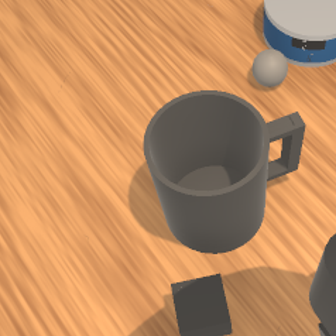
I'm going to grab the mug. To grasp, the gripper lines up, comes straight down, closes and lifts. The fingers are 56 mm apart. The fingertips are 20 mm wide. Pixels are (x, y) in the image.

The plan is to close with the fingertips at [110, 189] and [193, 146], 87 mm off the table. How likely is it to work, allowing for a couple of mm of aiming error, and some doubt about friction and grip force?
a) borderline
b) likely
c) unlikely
a
